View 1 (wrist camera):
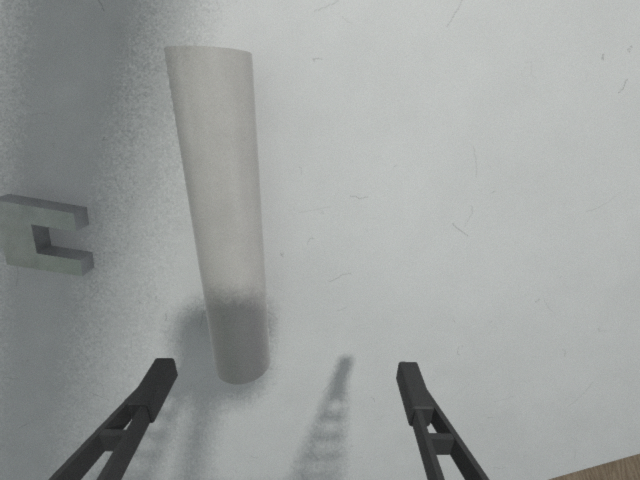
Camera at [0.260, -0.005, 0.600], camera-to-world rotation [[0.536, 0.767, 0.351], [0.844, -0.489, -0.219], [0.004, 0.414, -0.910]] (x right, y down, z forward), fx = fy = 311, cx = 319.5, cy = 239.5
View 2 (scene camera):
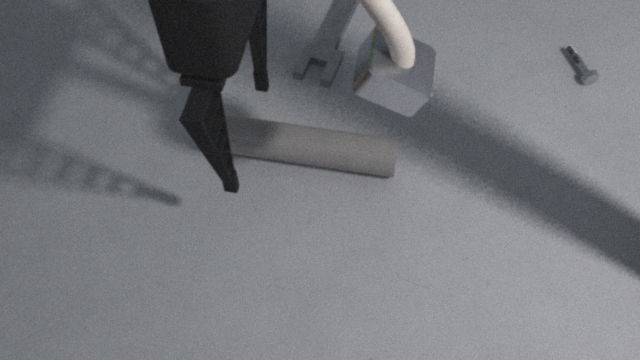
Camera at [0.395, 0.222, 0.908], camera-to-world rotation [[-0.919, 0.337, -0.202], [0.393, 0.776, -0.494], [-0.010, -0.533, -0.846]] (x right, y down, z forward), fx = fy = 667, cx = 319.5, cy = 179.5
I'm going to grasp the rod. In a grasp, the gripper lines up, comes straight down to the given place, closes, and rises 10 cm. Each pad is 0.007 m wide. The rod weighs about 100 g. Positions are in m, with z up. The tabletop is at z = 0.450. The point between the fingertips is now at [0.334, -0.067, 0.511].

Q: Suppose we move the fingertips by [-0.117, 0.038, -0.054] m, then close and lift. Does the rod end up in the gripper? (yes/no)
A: no

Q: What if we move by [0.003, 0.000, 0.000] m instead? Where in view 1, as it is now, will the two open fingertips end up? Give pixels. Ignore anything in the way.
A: [182, 372] and [400, 375]

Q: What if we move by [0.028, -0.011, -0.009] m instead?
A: [210, 400] and [399, 402]

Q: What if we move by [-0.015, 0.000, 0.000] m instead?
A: [147, 340] and [378, 344]

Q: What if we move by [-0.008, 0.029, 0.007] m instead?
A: [214, 333] and [466, 337]
